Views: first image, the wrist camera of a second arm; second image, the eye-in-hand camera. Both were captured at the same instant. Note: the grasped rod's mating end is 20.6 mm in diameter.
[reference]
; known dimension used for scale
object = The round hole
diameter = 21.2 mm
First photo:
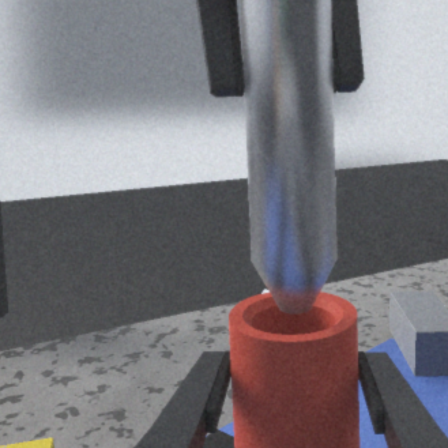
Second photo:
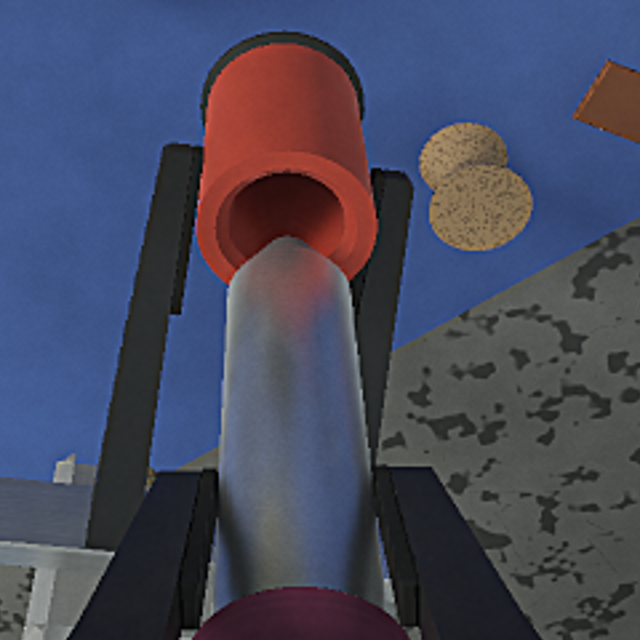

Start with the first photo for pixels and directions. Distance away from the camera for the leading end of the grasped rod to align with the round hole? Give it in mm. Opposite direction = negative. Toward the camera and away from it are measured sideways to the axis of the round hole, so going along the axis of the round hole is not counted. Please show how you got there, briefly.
The first photo: tip at x=295, y=307, round hole at x=292, y=312
The second photo: tip at x=287, y=255, round hole at x=286, y=229
Let g be the gap along the axis, d the offset away from the first photo's camera, and s the offset to the right in the first photo
s ≈ 0.8 mm
In the first photo it looks 1.3 mm out along the axis: 0.92 g + 0.38 d = 1.3
In the second photo it looks 4.5 mm out along the axis: 0.56 g - 0.81 d + 0.15 s = 4.5
Solving: g = 2.8 mm, d = -3.4 mm
Answer: +3.4
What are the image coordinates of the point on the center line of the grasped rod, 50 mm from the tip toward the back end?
x=289, y=101
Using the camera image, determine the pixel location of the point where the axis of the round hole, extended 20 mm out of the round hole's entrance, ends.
x=290, y=234
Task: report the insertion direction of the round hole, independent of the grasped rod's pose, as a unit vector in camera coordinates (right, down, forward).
[0.04, 0.99, 0.12]
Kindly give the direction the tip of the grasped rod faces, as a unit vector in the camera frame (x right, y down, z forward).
[0.04, 0.99, 0.12]
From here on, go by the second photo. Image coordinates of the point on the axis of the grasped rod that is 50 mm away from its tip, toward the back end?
x=294, y=472
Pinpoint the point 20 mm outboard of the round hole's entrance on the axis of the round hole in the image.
x=288, y=300
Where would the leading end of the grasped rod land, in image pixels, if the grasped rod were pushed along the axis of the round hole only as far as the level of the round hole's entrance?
x=287, y=245
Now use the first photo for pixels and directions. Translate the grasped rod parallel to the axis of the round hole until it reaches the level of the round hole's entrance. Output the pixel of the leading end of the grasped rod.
x=296, y=318
